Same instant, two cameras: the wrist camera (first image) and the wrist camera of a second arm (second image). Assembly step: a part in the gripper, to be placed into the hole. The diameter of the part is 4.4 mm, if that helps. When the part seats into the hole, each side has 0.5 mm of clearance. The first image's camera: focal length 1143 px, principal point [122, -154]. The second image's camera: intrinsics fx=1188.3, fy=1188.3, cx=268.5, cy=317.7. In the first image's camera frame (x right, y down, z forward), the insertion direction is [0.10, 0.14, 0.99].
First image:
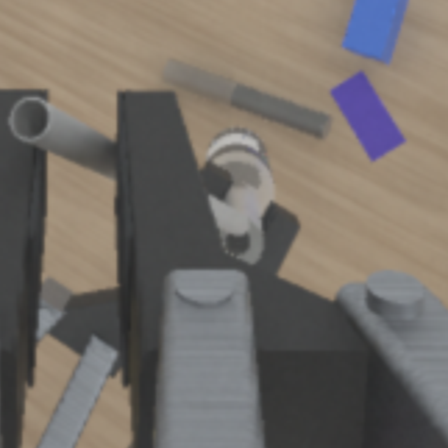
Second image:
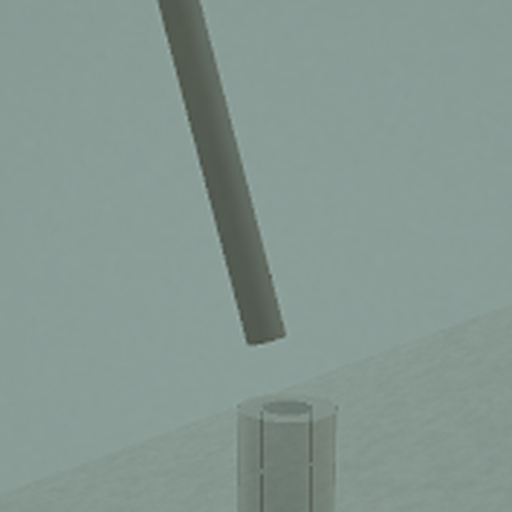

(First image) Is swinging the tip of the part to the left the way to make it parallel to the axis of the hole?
yes

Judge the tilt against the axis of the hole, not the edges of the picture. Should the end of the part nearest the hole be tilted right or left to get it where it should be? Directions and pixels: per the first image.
left

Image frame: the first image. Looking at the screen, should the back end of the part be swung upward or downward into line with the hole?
downward

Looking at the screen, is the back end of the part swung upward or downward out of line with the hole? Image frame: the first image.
upward

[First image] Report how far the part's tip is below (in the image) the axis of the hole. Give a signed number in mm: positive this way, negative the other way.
-4.6

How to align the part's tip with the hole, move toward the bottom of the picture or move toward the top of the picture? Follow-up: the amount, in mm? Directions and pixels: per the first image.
down, 4.6 mm

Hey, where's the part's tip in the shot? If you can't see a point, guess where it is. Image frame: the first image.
[238, 224]

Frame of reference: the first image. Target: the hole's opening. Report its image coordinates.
[237, 242]

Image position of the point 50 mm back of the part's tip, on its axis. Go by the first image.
[186, 198]

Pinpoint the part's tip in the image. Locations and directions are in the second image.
[266, 340]

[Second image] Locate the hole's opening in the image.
[287, 407]

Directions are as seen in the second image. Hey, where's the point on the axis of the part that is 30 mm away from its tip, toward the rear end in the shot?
[195, 64]

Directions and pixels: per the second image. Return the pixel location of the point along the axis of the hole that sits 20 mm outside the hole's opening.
[290, 216]

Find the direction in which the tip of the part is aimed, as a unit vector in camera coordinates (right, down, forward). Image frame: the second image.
[0.25, 0.97, 0.07]

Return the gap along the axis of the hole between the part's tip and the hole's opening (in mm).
6.2 mm

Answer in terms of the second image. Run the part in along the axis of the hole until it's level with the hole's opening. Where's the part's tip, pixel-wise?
[266, 396]

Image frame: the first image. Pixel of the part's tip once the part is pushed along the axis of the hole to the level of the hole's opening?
[238, 218]
